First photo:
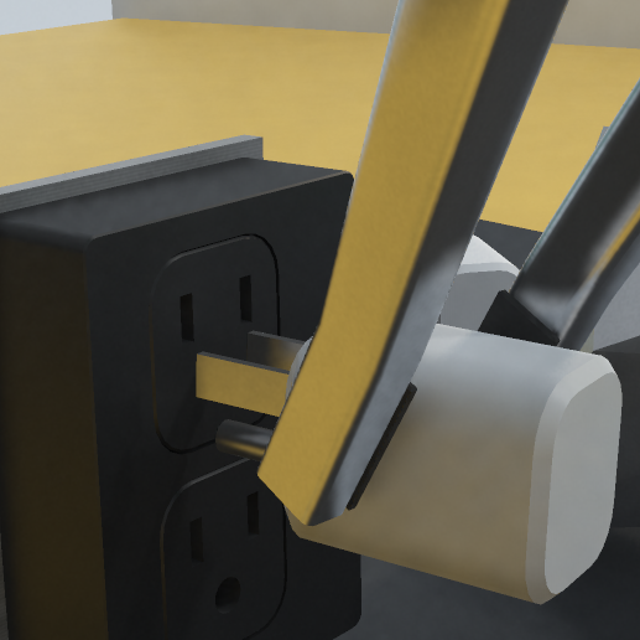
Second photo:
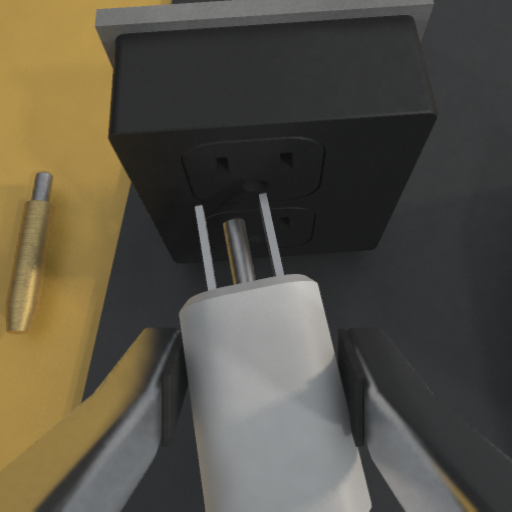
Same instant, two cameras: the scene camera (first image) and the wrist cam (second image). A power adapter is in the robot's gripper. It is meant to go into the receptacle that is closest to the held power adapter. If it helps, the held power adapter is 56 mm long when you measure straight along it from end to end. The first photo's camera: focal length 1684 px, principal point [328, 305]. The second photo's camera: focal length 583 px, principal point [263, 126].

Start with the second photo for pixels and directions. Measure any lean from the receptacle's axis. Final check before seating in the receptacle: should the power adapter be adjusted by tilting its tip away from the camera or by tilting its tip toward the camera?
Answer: It should be adjusted by tilting its tip 2.5° away from the camera.
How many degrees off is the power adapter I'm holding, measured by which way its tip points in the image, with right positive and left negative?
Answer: -7.8°
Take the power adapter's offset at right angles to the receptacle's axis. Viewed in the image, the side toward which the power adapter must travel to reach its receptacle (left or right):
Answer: Right
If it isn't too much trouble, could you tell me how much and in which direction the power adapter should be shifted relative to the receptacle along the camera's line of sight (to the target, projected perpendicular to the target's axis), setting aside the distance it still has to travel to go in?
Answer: 5.9 mm toward the camera
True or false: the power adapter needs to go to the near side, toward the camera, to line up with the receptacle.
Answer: True
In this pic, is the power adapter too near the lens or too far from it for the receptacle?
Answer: Too far
